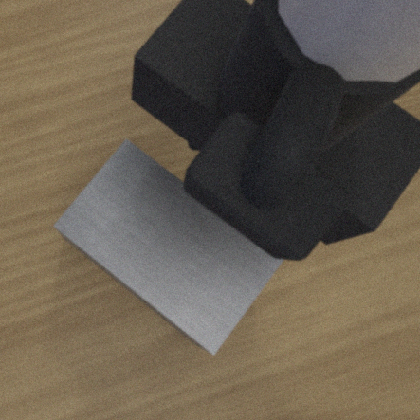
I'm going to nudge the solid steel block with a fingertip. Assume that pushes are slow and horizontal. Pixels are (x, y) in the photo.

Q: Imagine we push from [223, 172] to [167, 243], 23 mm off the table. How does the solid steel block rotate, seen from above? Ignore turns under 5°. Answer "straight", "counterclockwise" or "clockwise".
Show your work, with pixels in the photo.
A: In the photo, it goes mostly down.
The center of mass is at [163, 247].
The push's line passes through the center of mass.
Pushing down, through the center of mass, slides it with almost no turn.
Answer: straight
